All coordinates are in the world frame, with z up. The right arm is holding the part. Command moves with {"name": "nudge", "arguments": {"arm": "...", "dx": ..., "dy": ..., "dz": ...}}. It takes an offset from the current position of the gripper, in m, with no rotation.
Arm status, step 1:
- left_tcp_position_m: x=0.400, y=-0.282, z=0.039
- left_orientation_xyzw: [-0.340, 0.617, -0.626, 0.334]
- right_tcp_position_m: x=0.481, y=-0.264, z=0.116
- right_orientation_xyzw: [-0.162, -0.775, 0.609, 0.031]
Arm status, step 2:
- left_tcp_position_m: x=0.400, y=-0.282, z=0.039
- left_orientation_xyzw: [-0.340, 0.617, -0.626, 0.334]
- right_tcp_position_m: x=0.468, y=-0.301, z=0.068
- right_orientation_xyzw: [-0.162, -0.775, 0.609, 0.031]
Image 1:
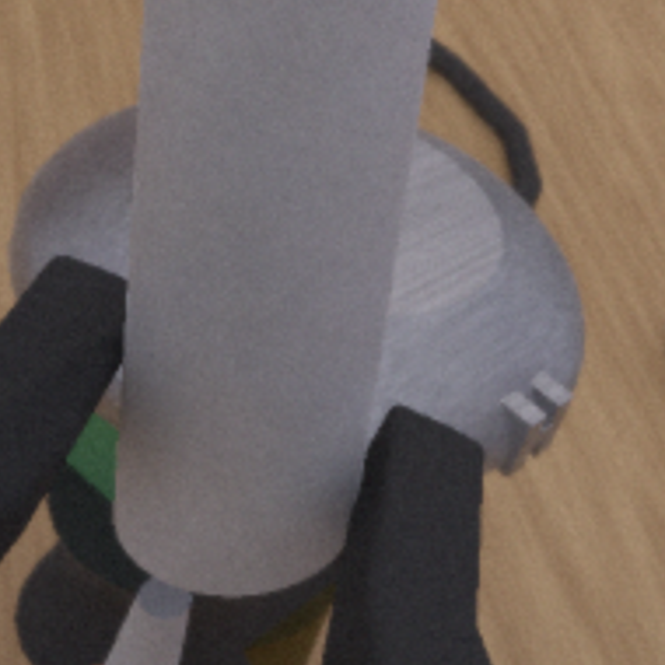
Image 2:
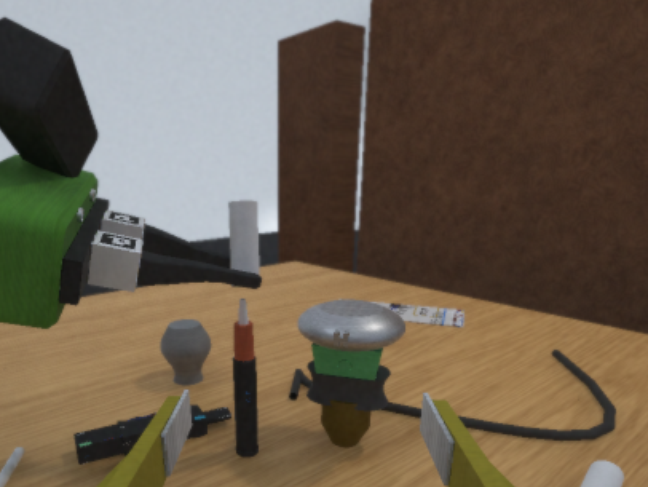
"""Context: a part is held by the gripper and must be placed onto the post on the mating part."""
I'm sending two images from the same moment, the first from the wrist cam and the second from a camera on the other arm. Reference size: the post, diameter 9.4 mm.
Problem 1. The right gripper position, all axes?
x=0.468, y=-0.301, z=0.068
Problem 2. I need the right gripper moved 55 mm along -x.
{"name": "nudge", "arguments": {"arm": "right", "dx": -0.055, "dy": 0.000, "dz": 0.000}}
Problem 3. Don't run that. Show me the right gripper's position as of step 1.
x=0.481, y=-0.264, z=0.116
